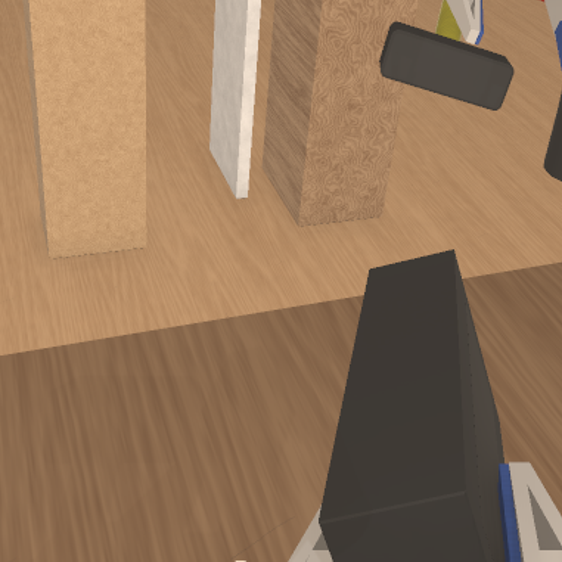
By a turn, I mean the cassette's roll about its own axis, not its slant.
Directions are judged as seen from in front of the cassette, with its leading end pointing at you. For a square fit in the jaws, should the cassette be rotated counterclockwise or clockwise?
Counterclockwise

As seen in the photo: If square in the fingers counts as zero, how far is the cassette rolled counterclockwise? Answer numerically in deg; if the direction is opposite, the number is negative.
14

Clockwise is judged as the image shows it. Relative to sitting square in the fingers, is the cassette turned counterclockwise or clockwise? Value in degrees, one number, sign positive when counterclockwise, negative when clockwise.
14

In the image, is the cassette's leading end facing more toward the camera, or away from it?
Away

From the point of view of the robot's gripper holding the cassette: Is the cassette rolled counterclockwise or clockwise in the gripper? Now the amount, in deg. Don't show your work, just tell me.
14 degrees counterclockwise
